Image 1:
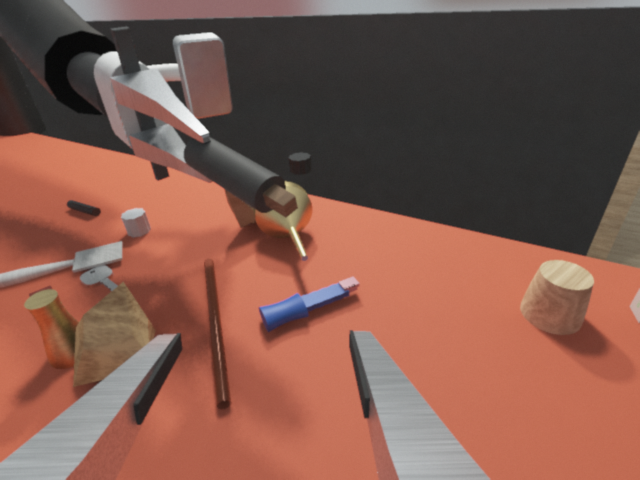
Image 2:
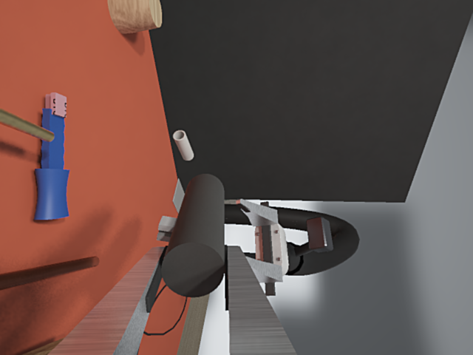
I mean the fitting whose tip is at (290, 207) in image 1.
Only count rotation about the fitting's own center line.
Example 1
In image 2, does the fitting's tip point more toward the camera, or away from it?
Away
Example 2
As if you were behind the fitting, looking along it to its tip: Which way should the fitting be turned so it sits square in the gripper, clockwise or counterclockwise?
Counterclockwise
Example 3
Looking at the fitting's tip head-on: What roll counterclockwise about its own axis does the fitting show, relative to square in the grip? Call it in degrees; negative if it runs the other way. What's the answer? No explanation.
12
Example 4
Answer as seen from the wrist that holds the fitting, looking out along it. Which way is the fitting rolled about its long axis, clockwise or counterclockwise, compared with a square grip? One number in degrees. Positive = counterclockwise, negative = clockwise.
-12
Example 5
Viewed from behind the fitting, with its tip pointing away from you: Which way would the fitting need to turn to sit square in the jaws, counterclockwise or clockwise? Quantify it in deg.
12° counterclockwise
